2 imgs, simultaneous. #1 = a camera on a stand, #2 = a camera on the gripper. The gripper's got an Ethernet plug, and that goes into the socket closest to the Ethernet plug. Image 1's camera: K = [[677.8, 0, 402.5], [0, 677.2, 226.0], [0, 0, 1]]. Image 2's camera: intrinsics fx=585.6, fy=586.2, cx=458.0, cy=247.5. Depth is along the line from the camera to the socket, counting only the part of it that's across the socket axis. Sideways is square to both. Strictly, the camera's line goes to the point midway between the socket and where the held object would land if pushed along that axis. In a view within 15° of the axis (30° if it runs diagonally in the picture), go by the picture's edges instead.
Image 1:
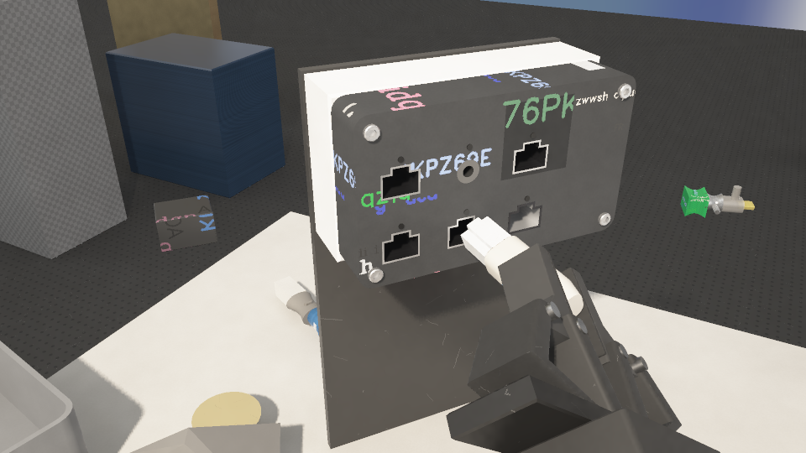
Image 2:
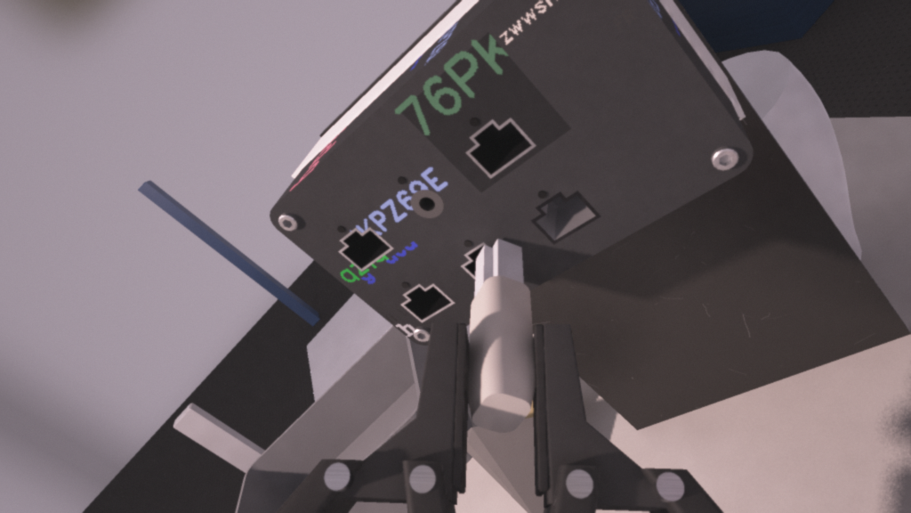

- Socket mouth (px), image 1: (465, 233)
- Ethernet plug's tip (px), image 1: (475, 231)
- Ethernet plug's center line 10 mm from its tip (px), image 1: (492, 246)
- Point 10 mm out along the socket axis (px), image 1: (479, 247)
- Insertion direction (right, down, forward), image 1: [-0.41, -0.44, 0.80]
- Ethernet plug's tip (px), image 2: (499, 258)
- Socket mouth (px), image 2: (490, 264)
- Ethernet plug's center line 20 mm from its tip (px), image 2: (500, 313)
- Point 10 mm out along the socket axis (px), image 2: (485, 290)
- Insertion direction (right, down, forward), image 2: [0.18, -0.61, 0.78]
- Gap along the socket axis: 0.7 mm
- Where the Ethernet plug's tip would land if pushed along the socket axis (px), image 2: (500, 256)
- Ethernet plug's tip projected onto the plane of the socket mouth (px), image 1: (474, 230)
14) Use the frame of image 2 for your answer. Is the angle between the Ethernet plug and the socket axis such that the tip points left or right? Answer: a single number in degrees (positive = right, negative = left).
-7
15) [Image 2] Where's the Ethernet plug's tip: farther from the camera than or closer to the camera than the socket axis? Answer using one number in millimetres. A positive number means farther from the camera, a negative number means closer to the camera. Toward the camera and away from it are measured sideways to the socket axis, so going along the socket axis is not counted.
-3.2
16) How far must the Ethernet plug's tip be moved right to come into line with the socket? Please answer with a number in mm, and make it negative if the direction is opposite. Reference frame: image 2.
-2.0
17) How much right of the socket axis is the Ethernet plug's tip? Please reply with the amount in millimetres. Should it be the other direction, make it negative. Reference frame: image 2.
+2.0
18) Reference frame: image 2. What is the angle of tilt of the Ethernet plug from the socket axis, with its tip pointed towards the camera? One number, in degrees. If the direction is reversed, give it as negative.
-1
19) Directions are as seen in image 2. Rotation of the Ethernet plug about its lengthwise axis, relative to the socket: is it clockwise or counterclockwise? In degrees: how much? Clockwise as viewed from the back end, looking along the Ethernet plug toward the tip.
23° counterclockwise
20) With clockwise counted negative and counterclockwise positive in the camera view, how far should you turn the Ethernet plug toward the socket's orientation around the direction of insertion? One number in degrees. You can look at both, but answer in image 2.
-23°
